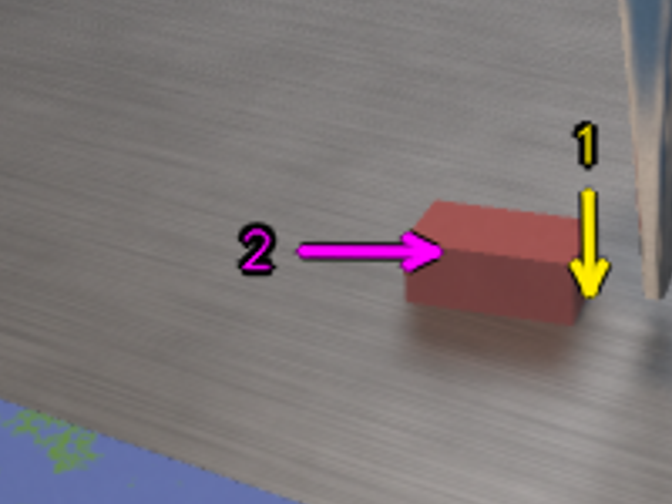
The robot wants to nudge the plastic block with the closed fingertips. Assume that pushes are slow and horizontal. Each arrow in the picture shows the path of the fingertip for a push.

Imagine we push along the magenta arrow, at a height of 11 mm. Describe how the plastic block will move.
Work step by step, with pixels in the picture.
The push goes from (303, 251) to (434, 251).
In the picture, it goes mostly right.
The center of mass is at (502, 261). Projected to the push's height, it's at (501, 252).
The push's line passes through the center of mass.
Pushing right, through the center of mass, slides it with almost no turn.
Answer: It slides along with almost no turn.
